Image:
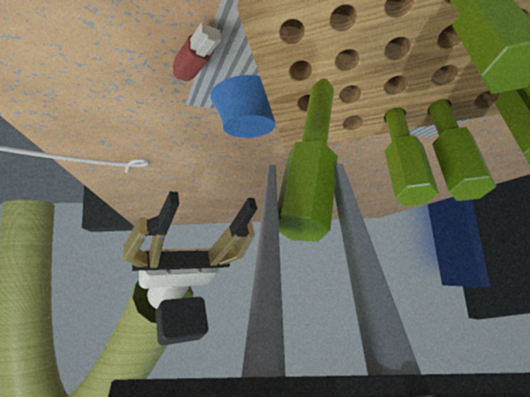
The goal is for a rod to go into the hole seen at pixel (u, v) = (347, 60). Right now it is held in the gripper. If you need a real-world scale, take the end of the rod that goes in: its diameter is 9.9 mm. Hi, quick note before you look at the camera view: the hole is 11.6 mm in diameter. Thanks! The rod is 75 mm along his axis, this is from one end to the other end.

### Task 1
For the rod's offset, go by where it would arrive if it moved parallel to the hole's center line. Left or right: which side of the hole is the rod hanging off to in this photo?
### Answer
left
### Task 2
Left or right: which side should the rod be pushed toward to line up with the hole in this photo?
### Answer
right
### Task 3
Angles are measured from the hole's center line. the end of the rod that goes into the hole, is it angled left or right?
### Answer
right
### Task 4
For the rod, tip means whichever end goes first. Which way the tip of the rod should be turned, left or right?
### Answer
It should be turned to the left.
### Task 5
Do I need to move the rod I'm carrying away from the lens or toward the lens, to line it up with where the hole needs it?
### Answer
I need to move it away from the lens.
